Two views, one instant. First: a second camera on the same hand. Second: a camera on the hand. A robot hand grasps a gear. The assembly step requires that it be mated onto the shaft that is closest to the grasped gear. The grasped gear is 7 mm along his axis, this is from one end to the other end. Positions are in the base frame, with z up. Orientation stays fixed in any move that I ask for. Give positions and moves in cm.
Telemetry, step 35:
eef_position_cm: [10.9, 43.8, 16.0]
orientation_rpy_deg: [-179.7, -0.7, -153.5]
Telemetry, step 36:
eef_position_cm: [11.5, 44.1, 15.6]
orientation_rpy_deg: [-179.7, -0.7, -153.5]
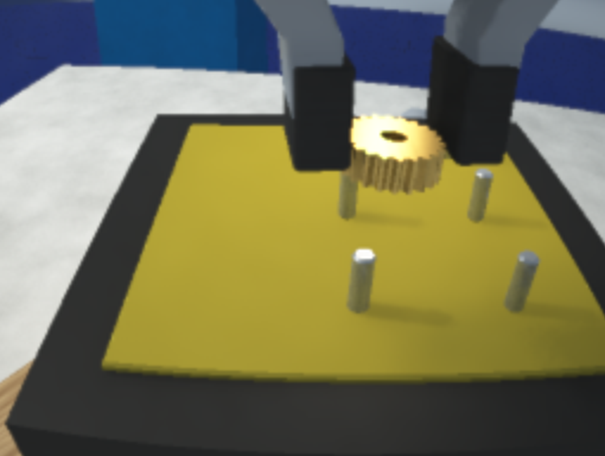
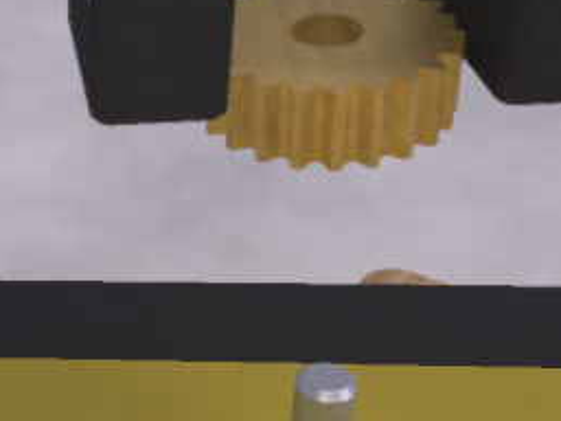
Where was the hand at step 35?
[10.9, 43.8, 16.0]
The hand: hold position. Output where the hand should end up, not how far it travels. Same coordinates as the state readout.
[11.5, 44.1, 15.6]
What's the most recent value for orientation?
[-179.7, -0.7, -153.5]
